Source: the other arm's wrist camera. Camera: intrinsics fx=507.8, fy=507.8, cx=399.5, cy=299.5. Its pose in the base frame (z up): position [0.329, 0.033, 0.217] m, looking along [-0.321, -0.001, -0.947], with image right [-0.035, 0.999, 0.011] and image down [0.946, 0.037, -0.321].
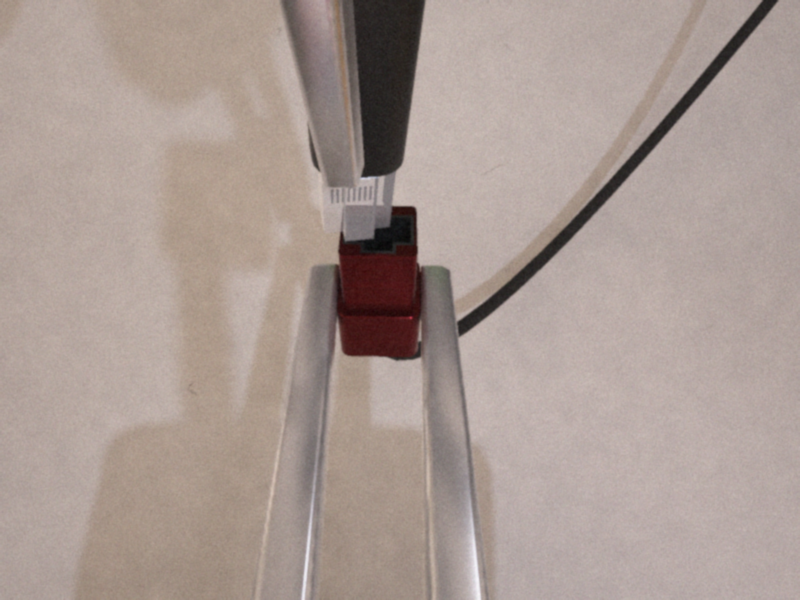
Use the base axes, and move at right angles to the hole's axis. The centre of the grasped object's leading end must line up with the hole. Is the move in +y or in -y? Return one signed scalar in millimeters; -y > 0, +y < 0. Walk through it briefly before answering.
Move right ≈ 4.4 mm, along [-0.09, 1.00, -0.03]
Move away from the camera ≈ 0.1 mm, along [-0.93, -0.10, -0.35]
y: 4.4 × 1.0 + 0.1 × -0.1 = 4.4 mm
Answer: -4.4

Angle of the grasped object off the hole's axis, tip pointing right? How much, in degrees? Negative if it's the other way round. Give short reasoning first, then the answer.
Tip at (354, 217)
30 mm back along its center line: (359, 63)
If it were straight, that would be at (343, 47)
The difference has a component of 15.3 px right
At about 7.56 px/mm, that's 15.3 / 7.56 = 2.0 mm
Its rear end leans asin(2.0 / 30) = 4° that way, so its tip points left
Answer: -4

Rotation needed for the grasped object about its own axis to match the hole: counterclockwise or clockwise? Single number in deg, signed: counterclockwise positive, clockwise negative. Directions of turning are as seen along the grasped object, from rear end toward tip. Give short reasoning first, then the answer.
Across its tip, its midline runs from (321, 220) to (385, 213)
Matched to the hole, that would run from (321, 214) to (386, 219)
So it's rolled about 13° counterclockwise
Answer: -13

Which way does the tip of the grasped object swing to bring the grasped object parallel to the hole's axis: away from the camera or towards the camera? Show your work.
Tip at (354, 217)
30 mm back along its center line: (359, 63)
If it were straight, that would be at (343, 47)
The difference has a component of 13.2 px towards the camera
At about 3.54 px/mm, that's 13.2 / 3.54 = 3.7 mm
Its rear end leans asin(3.7 / 30) = 7° that way, so its tip points away from the camera
Answer: Towards

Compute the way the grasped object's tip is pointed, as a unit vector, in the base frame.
[0.24, -0.08, -0.97]

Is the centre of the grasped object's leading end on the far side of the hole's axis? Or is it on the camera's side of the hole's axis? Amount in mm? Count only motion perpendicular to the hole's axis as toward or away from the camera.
Camera's side, 0.1 mm

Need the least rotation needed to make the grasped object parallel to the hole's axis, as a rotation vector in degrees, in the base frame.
[4, -7, 2]

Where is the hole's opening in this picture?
(378, 229)

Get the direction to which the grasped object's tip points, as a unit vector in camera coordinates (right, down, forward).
[-0.10, 0.53, 0.84]

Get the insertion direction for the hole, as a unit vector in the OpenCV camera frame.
[-0.02, 0.63, 0.77]

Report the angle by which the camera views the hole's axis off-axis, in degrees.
47 deg

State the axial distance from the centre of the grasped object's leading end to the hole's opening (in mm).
3.3 mm

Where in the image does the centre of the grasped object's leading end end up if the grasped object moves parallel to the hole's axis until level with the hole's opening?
(355, 230)
